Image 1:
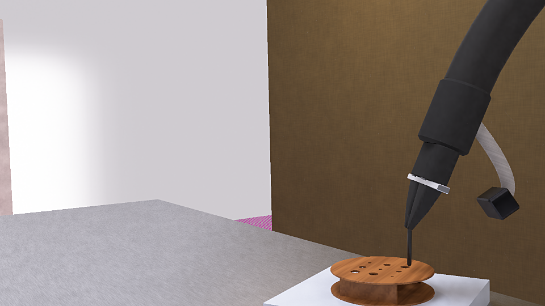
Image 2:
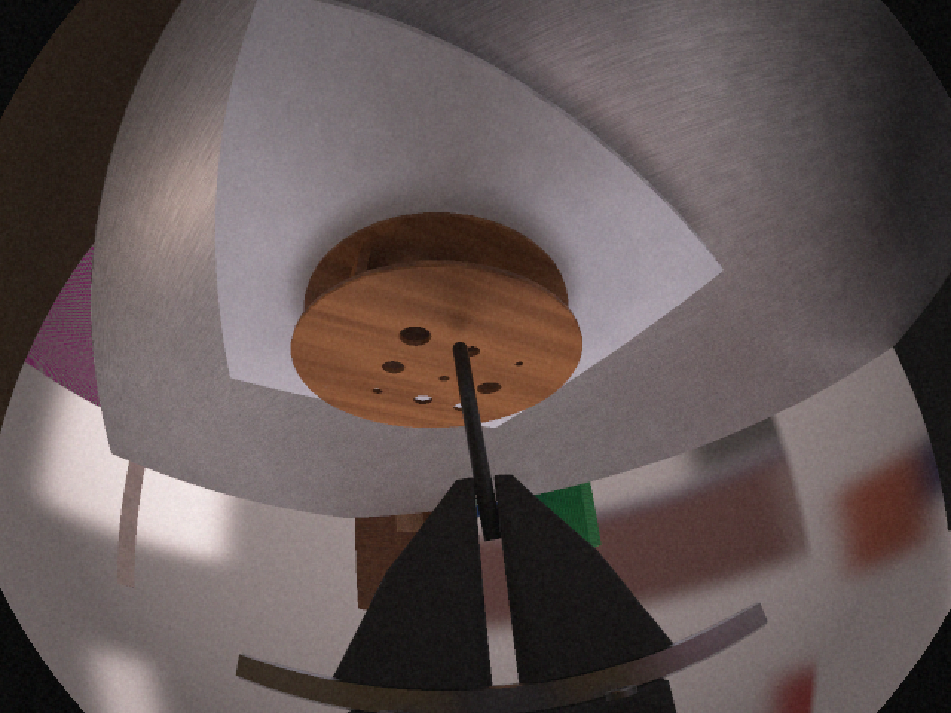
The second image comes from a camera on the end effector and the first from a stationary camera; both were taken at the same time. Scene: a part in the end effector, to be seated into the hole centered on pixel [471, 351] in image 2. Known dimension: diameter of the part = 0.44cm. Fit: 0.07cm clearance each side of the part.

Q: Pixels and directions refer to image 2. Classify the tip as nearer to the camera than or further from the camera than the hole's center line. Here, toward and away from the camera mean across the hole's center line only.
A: Nearer
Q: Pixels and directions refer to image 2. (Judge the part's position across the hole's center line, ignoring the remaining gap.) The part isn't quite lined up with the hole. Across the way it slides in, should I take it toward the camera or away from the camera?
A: away
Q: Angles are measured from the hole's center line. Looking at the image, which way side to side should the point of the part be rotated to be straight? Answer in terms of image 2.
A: Right
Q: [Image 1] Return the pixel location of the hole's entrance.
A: x=398, y=271
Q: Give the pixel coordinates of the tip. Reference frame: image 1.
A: x=409, y=266
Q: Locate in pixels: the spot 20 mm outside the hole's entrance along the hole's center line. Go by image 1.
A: x=398, y=252
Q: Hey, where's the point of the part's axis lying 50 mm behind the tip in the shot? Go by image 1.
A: x=409, y=219
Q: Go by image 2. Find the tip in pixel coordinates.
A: x=459, y=342
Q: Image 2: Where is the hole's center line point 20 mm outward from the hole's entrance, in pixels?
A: x=476, y=407
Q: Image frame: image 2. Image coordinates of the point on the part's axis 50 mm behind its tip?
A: x=489, y=518
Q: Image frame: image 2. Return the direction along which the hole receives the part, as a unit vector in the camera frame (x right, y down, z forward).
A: [-0.09, -0.84, 0.54]
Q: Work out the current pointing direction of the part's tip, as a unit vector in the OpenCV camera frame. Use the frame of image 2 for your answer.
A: [-0.17, -0.83, 0.54]
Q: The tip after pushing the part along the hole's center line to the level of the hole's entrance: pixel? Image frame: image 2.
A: x=458, y=330
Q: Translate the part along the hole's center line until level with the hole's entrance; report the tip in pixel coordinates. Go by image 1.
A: x=409, y=270
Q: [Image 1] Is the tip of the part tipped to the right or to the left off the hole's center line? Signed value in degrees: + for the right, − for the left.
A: -1
